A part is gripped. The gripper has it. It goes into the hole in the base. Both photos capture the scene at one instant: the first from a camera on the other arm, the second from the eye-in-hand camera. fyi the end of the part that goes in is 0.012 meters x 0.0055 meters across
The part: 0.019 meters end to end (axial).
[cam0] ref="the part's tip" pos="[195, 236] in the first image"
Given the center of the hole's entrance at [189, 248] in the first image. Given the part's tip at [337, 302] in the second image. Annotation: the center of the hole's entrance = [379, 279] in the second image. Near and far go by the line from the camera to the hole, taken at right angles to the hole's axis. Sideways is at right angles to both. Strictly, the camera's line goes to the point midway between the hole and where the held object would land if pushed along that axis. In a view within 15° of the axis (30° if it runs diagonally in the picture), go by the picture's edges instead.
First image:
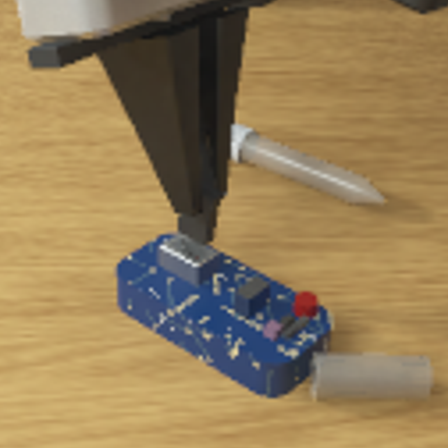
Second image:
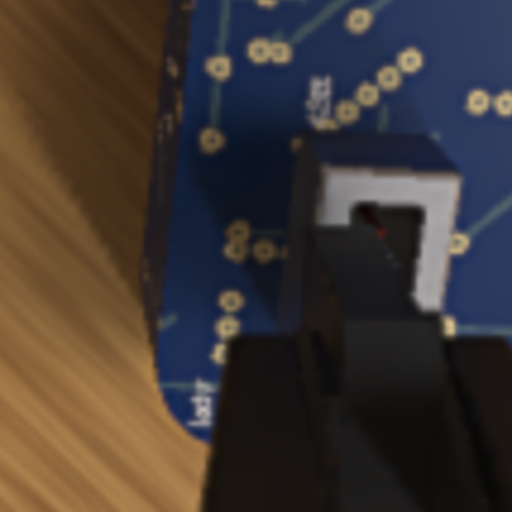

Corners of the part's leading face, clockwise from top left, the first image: [176, 231], [186, 225], [214, 240], [204, 247]
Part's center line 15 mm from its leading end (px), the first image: [200, 198]
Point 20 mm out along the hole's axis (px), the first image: [190, 197]
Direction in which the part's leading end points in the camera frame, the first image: [-0.18, 0.73, 0.66]
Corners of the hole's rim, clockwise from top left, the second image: [351, 200], [427, 204], [406, 355], [331, 352]
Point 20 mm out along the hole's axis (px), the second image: [461, 425]
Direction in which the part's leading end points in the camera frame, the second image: [-0.04, -0.13, 0.99]
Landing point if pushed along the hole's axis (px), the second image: [329, 285]
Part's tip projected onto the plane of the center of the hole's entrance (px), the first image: [195, 242]
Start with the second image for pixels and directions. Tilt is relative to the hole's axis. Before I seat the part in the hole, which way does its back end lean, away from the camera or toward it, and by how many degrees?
Toward the camera, by 5 degrees.
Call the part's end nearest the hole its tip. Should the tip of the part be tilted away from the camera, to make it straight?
No
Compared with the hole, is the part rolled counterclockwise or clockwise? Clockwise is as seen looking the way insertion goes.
Counterclockwise
